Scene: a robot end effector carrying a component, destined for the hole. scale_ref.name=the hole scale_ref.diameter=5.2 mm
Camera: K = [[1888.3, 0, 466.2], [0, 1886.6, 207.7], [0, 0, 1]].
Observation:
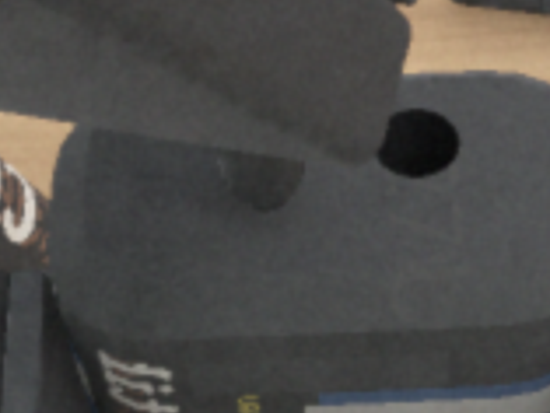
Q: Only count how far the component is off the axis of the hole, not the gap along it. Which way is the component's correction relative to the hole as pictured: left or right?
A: Right

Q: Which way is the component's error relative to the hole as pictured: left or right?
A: Left

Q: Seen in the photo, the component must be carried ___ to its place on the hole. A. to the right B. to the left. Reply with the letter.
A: A

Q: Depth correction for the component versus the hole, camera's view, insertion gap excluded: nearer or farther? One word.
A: farther

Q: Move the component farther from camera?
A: Yes
